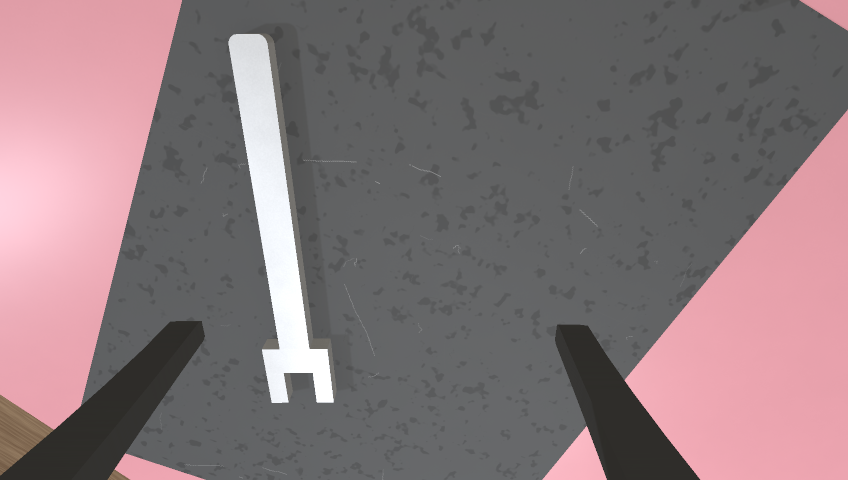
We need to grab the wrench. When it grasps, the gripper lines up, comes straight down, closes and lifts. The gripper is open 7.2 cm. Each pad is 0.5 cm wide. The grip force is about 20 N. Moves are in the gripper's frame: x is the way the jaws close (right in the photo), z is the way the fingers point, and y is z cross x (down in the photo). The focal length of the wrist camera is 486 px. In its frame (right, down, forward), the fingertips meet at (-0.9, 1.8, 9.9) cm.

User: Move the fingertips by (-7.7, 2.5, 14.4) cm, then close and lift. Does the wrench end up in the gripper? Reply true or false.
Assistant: true

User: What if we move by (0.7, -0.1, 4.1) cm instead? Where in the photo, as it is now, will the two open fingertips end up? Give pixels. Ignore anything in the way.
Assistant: (289, 241) and (546, 243)

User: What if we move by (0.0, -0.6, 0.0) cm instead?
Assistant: (198, 304) and (559, 308)

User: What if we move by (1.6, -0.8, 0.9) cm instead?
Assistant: (287, 276) and (624, 279)
